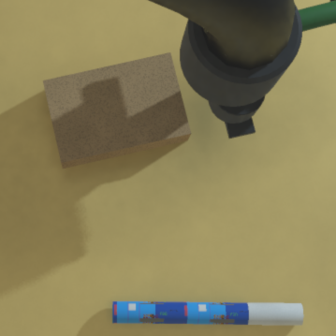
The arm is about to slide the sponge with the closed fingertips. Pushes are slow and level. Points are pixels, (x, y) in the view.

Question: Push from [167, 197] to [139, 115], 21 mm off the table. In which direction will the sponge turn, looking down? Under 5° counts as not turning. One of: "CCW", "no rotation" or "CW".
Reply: CCW
